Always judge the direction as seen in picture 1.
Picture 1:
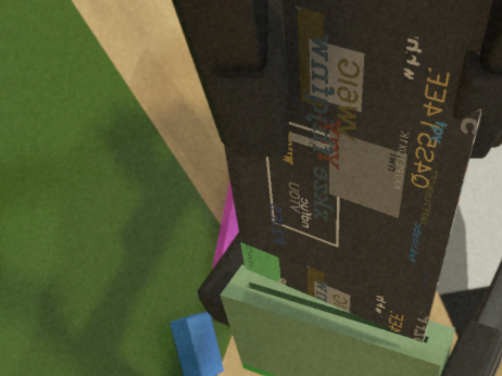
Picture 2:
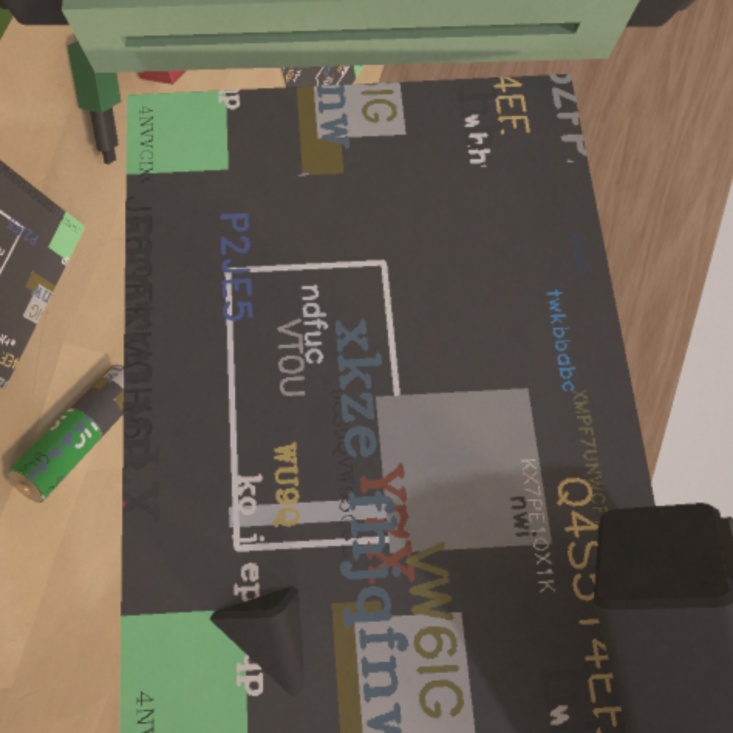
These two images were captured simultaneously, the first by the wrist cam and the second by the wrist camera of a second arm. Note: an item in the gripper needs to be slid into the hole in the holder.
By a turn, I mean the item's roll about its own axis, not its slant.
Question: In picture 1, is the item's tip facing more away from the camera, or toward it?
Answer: away
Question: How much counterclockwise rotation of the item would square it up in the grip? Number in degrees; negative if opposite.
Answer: 28
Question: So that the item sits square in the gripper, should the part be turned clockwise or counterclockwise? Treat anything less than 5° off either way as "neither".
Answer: counterclockwise
